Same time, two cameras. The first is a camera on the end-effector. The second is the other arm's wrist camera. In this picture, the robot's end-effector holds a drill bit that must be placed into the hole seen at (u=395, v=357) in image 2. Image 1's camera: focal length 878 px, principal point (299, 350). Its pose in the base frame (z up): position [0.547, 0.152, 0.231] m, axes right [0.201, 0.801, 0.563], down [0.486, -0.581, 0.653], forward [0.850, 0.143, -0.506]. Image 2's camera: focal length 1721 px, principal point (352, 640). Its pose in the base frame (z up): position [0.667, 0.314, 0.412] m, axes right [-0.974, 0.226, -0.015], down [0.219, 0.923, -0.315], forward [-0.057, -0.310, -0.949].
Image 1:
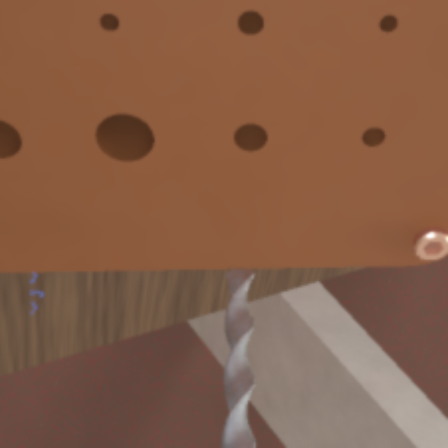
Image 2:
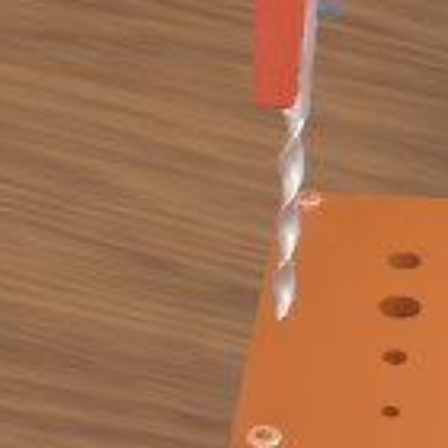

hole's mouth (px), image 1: (250, 137)
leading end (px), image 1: (240, 273)
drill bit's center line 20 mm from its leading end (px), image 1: (239, 375)
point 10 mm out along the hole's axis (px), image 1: (253, 186)
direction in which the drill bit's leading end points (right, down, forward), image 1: [-0.04, -0.73, 0.69]
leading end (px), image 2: (280, 313)
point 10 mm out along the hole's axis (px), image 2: (397, 305)
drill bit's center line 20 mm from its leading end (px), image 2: (288, 204)
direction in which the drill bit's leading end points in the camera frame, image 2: [-0.09, 0.77, 0.64]
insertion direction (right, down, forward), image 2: [-0.02, 0.75, 0.66]
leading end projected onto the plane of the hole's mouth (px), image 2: (280, 345)
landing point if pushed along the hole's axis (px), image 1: (239, 244)
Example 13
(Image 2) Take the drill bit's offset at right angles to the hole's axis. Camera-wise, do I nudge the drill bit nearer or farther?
nearer
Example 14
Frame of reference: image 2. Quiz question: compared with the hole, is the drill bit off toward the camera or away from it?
Away from it
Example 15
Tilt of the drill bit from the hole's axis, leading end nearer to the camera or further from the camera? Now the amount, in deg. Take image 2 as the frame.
nearer, 1 degree
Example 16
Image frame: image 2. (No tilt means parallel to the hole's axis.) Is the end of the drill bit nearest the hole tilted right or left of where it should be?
left
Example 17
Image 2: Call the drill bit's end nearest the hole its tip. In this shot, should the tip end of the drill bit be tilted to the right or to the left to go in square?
It should be tilted to the right.
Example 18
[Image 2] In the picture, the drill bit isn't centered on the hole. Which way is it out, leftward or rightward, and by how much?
Leftward, 19.6 mm
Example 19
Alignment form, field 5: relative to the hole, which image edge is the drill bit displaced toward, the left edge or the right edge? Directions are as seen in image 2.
Left edge
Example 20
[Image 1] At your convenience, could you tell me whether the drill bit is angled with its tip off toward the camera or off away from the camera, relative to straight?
Away
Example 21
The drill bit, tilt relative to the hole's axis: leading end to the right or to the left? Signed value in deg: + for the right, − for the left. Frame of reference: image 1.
2
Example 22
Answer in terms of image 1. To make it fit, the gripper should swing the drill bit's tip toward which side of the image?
Left
